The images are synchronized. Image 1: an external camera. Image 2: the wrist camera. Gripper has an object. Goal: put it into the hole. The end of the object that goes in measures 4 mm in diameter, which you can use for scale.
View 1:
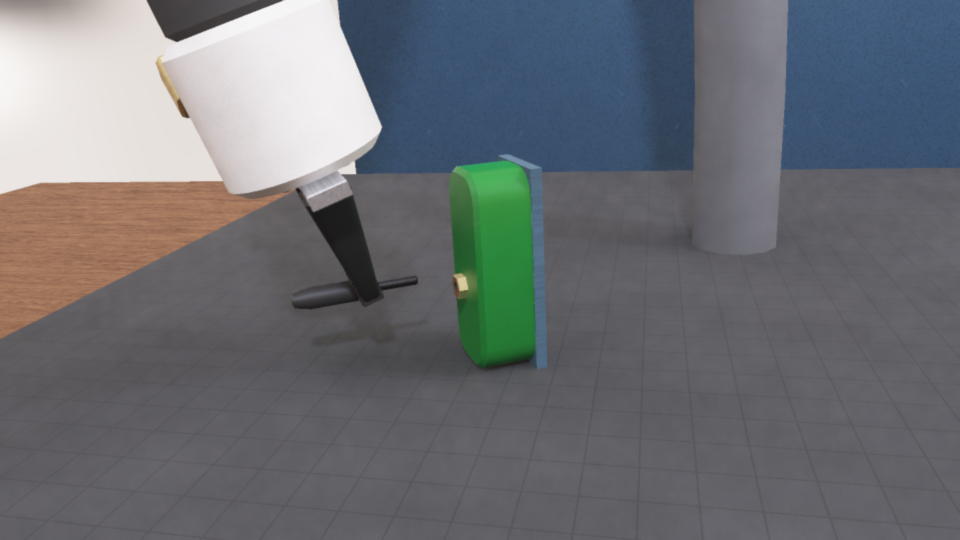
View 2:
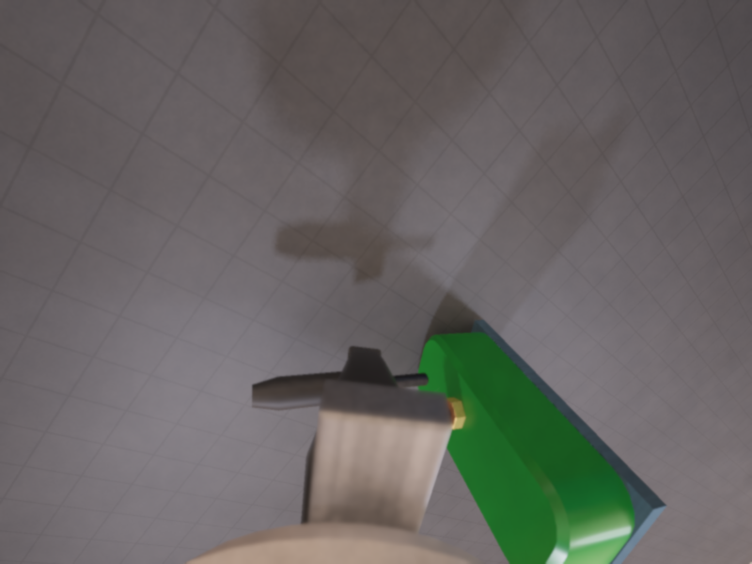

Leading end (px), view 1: [417, 279]
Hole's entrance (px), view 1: [455, 287]
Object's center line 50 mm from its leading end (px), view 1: [299, 299]
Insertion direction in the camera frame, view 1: [0.94, -0.15, 0.29]
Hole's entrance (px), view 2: [448, 413]
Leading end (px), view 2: [426, 378]
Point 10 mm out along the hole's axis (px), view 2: [422, 417]
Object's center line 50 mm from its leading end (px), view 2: [263, 394]
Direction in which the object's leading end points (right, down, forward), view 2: [0.95, -0.01, 0.31]
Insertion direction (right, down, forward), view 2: [0.95, -0.01, 0.32]
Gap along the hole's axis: 12.1 mm
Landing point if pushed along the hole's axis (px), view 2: [459, 375]
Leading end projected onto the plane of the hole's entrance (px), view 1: [444, 275]
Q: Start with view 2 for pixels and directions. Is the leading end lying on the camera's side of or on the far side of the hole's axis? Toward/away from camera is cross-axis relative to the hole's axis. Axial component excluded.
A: Camera's side
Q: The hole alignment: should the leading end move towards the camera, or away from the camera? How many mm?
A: Away, 12.4 mm
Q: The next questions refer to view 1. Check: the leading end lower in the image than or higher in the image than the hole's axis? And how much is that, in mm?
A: Higher, 5.7 mm
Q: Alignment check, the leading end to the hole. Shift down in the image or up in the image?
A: Down
